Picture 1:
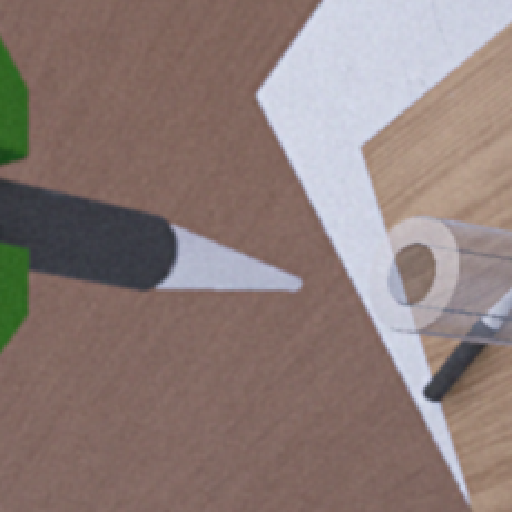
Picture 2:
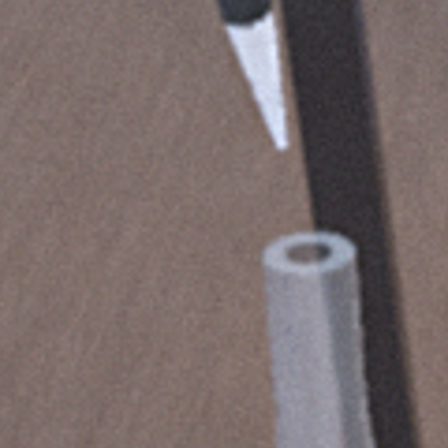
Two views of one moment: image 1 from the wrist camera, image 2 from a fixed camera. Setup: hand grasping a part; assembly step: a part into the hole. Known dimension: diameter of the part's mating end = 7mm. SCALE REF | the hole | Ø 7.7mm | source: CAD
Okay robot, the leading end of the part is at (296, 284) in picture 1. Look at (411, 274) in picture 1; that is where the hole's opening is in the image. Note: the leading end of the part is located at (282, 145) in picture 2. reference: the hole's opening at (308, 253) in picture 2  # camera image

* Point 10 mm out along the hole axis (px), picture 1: (347, 264)
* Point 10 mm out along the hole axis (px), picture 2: (303, 194)
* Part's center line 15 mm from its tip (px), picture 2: (260, 63)
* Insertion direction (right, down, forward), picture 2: [0.02, 0.85, 0.53]
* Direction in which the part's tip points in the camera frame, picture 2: [0.14, 0.73, 0.67]
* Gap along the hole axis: 17.6 mm
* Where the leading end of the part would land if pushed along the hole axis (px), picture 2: (291, 249)
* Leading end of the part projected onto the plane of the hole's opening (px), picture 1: (412, 300)
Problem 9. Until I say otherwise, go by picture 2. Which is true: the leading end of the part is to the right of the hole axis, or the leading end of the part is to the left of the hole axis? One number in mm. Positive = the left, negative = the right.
2.6
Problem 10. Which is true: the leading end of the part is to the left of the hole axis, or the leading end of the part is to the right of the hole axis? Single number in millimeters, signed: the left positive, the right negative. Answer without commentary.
2.6
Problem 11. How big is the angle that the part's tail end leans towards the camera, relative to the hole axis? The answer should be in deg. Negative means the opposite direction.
9
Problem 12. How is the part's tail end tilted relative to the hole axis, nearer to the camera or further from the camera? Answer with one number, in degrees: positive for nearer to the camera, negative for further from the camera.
9
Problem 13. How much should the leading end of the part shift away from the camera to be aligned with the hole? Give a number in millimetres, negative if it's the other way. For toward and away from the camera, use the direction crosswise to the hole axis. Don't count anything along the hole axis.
-1.8
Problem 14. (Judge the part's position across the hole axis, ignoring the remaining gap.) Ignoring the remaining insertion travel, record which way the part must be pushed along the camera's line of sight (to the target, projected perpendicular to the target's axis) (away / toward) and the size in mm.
Toward, 1.8 mm
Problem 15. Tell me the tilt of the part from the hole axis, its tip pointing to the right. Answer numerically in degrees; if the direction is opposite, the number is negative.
8
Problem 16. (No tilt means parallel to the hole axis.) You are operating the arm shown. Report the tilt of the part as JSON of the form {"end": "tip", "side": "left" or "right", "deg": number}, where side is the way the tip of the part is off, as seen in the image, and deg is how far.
{"end": "tip", "side": "right", "deg": 8}
